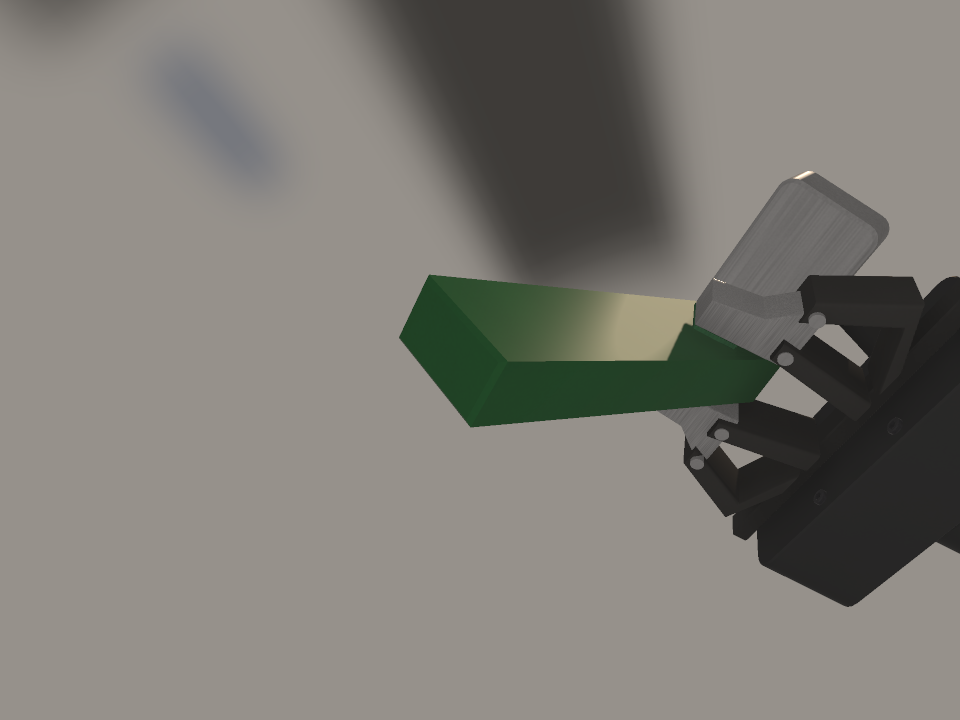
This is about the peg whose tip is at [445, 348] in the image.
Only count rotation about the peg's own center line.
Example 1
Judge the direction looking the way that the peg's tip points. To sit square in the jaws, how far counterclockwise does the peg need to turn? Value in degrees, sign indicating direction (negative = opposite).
5

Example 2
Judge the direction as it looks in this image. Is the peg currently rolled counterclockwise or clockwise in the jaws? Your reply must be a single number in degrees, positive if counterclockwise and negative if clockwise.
5

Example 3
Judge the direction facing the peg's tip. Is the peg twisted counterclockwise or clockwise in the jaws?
counterclockwise

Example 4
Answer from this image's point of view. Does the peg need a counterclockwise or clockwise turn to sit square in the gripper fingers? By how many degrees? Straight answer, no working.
clockwise, 5°
